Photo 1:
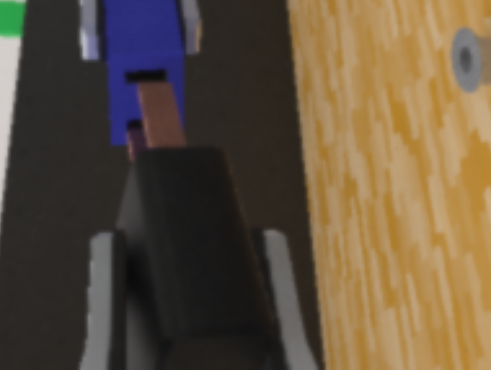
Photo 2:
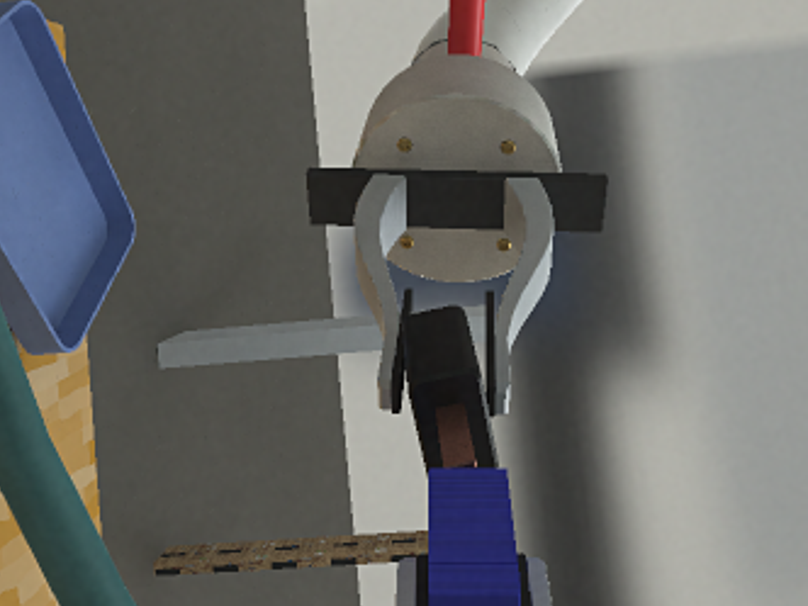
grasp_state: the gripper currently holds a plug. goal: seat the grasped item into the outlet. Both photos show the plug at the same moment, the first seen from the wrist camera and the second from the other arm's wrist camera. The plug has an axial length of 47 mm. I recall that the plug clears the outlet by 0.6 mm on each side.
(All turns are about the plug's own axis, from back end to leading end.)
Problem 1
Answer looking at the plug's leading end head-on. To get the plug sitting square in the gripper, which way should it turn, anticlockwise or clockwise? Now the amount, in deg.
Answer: Clockwise, 11°
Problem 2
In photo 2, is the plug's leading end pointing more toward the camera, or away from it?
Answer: Toward
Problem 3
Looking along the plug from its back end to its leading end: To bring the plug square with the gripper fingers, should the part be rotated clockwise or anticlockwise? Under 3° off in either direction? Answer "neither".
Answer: Anticlockwise
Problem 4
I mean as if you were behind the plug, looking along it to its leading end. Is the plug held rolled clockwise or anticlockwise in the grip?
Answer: Clockwise
